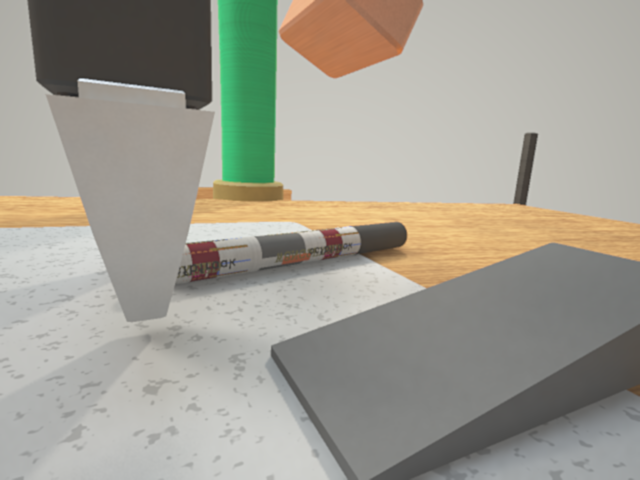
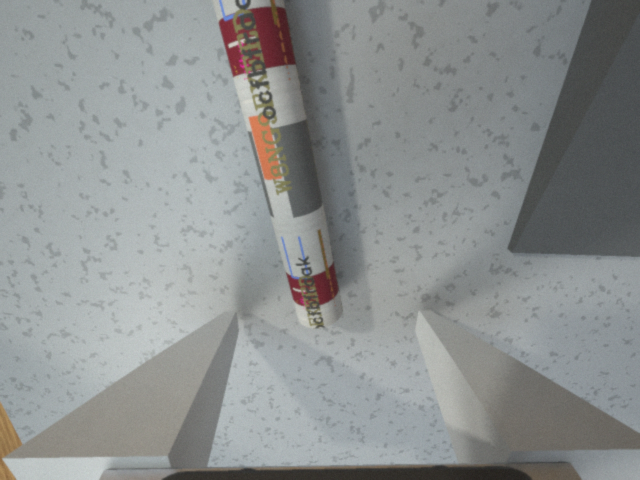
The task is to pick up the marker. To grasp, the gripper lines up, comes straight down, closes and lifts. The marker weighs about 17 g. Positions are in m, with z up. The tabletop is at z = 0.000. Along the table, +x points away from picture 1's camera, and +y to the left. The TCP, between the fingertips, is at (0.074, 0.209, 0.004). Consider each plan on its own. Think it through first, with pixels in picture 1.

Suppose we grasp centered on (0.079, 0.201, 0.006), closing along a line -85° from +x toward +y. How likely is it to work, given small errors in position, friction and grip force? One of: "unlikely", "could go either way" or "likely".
Open fingertips: (79, 268) and (257, 272)
Their height above the table: 0.006 m
Way in: clear.
The fingers overlap it by 0.010 m from their tips.
They meet a corner or a slope.
That's too steep for friction to hold.
Answer: unlikely

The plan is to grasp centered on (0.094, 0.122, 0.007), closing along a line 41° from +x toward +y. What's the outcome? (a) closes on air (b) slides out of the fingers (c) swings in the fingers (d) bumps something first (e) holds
Open fingertips: (316, 250) and (435, 290)
Their height above the table: 0.007 m
Way in: a finger hits the marker at (319, 233).
Answer: d

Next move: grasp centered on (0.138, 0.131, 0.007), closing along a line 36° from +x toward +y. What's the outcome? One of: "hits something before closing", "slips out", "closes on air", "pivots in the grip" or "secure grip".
Open fingertips: (307, 232) and (385, 258)
Their height above the table: 0.007 m
Way in: clear.
The fingers overlap it by 0.009 m from their tips.
Width at the pads: 0.015 m
Once gripped, the pads press on it head-on.
Weight: about 17 g
Center of mass: (307, 246), 0.023 m horizontally from the middle of where it's gripped
The pads can hold that.
Answer: secure grip

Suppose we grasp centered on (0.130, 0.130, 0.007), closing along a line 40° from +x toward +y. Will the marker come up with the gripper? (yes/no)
Open fingertips: (304, 235) and (392, 262)
Their height above the table: 0.007 m
Way in: clear.
The fingers overlap it by 0.009 m from their tips.
Width at the pads: 0.016 m
Once gripped, the pads press on it head-on.
Weight: about 17 g
Center of mass: (307, 246), 0.019 m horizontally from the middle of where it's gripped
The pads can hold that.
Answer: yes
